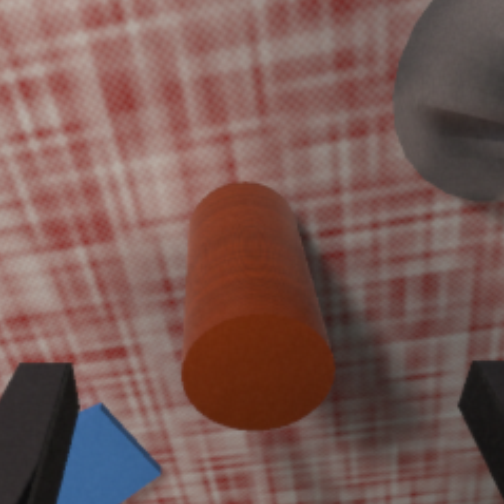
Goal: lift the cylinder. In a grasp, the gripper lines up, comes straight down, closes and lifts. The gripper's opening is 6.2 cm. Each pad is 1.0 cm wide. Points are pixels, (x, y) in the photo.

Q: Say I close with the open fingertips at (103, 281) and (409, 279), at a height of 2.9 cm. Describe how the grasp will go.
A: It's held firmly, and lifts cleanly.
